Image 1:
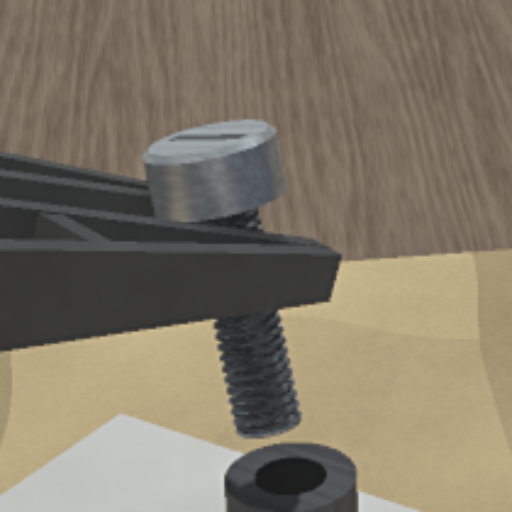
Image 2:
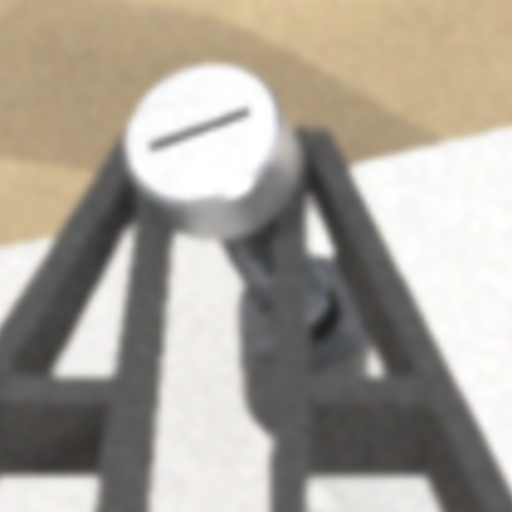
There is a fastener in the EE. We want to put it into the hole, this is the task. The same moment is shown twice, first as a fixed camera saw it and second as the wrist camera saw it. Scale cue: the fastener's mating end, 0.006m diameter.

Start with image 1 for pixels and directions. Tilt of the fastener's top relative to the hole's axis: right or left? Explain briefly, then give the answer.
Tip at [269, 427]
20 mm back along its center line: [221, 203]
If it were straight, that would be at [257, 214]
The difference has a component of 34.9 px left
At about 12.06 px/mm, that's 34.9 / 12.06 = 2.9 mm
Its top leans asin(2.9 / 20) = 8° that way, so its tip points right
=> left
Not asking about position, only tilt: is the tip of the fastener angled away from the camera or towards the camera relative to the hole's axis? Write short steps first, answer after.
If it were straight, the fastener would be seen about 60° from end-on
It's seen about 72° from end-on
Its top leans 72 - 60 = 12° away from the camera, so its tip points towards the camera
=> towards
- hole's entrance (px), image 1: [290, 476]
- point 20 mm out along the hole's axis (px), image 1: [279, 267]
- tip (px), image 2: [293, 298]
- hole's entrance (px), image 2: [304, 311]
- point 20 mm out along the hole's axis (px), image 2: [305, 188]
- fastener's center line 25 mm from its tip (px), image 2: [203, 135]
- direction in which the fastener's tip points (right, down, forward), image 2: [0.25, 0.54, 0.81]
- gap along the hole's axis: 5.0 mm
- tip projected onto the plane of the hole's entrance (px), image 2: [293, 325]
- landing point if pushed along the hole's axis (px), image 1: [272, 477]
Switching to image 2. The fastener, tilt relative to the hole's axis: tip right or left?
right
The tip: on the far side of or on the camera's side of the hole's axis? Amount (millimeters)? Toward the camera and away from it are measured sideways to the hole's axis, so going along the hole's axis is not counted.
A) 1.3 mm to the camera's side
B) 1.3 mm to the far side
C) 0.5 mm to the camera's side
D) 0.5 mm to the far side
A
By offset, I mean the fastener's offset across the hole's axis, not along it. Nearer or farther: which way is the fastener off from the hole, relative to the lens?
Nearer
